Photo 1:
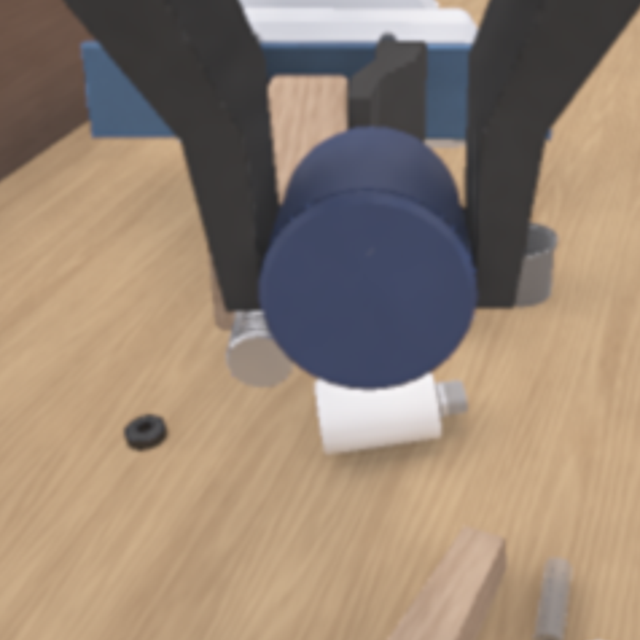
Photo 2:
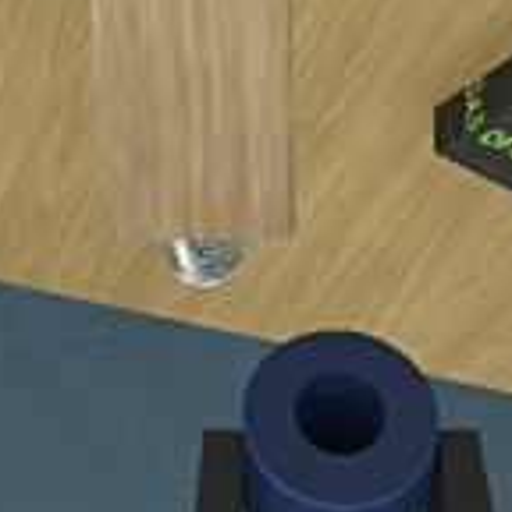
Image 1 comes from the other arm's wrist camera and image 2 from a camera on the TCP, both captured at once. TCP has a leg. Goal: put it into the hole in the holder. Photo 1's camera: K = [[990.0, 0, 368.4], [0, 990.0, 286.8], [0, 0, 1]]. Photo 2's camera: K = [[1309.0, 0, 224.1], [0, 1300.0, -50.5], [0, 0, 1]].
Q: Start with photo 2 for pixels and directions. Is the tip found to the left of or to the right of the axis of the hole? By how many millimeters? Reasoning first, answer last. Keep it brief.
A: Tip at [205, 253], hole at [340, 412]
Gap along the axis ≈ 0.8 mm
Pushed straight in, it lands at [205, 257]
Its miss has a component of 133.9 px to the left
Scale that way ≈ 7.94 px/mm
Offset = 133.9 / 7.94 = 16.9 mm
Answer: Left, 16.9 mm
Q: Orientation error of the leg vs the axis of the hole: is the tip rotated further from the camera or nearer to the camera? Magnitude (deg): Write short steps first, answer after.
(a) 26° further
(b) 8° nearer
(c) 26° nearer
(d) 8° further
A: Tip at [205, 253]
30 mm back along its center line: [199, 126]
If it were straight, that would be at [196, 99]
The difference has a component of 25.8 px nearer to the camera
At about 6.37 px/mm, that's 25.8 / 6.37 = 4.1 mm
Its rear end leans asin(4.1 / 30) = 8° that way, so its tip points further from the camera
Answer: d
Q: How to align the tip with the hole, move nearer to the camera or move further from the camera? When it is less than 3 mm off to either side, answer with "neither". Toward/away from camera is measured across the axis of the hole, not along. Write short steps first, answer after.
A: Photo 2: tip at [205, 253], hole at [340, 412]
Photo 1: tip at [259, 362], hole at [371, 213]
Let g be the gap along the axis, d the offset away from photo 2's camera, and s the offset to the right in photo 2
s ≈ -16.9 mm
In photo 2 it looks 18.2 mm out along the axis: 0.5 g + 0.86 d + 0.09 s = 18.2
In photo 1 it looks -22.0 mm out along the axis: 0.35 g - 0.93 d + 0.07 s = -22.0
Solving: g = 0.6 mm, d = 22.6 mm
Answer: Nearer
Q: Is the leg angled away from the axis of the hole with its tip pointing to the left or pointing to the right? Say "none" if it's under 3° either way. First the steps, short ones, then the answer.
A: Tip at [205, 253]
30 mm back along its center line: [199, 126]
If it were straight, that would be at [196, 99]
The difference has a component of 4.4 px to the right
At about 8.58 px/mm, that's 4.4 / 8.58 = 0.5 mm
Its rear end leans asin(0.5 / 30) = 1° that way, so its tip points to the left
Answer: none
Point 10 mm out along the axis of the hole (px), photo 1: [373, 188]
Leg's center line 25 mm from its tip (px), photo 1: [278, 270]
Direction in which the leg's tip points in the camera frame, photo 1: [-0.03, 0.54, -0.84]
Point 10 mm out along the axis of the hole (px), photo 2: [342, 366]
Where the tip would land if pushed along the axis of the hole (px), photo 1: [258, 365]
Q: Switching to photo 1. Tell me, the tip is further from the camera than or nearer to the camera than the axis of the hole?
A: Further
